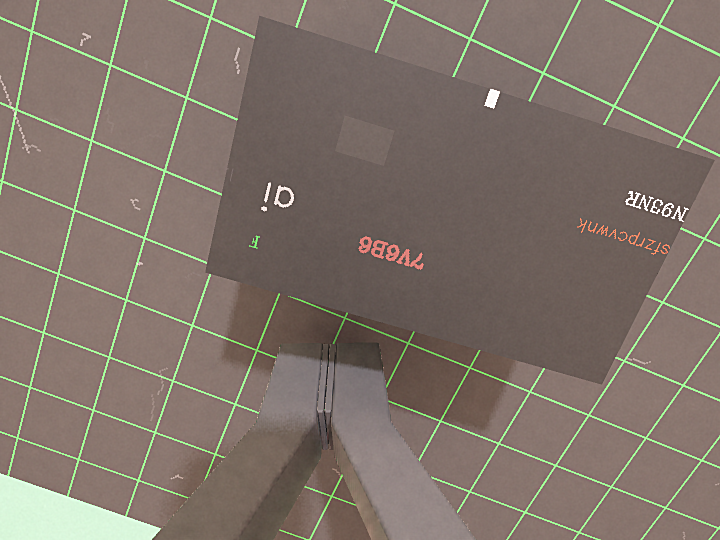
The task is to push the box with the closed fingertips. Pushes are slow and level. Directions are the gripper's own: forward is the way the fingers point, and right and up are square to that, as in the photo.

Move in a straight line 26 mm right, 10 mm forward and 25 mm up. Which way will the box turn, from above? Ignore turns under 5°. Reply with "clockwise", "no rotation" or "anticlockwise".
anticlockwise

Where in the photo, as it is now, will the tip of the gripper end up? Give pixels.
[458, 239]

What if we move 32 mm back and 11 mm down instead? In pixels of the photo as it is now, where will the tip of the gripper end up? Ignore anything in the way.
[325, 538]
